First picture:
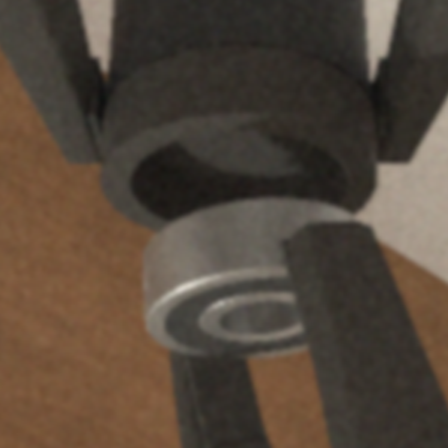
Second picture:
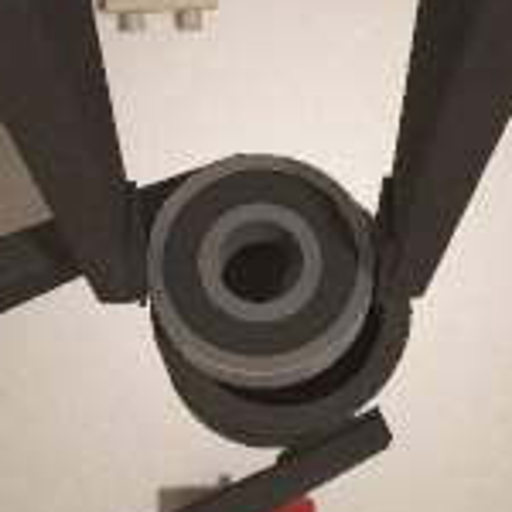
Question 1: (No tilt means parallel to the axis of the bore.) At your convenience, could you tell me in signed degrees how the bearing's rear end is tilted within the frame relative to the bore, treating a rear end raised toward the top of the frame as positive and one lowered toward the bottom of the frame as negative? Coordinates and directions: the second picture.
+4°
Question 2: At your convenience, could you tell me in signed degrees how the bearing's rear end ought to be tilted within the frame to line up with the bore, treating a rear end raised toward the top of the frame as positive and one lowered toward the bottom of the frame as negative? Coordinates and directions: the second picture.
-4°
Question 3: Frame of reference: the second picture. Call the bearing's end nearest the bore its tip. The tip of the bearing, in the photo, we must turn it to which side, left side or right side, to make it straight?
left
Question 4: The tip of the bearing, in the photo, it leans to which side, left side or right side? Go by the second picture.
right
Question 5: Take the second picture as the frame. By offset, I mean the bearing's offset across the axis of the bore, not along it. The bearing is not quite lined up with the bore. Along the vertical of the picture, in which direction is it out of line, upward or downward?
Upward
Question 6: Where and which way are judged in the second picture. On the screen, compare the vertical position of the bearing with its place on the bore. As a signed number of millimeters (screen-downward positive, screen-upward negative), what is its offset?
-1 mm
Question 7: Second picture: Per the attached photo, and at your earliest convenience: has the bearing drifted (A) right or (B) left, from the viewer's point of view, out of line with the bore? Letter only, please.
B
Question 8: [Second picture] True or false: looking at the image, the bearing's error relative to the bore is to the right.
False
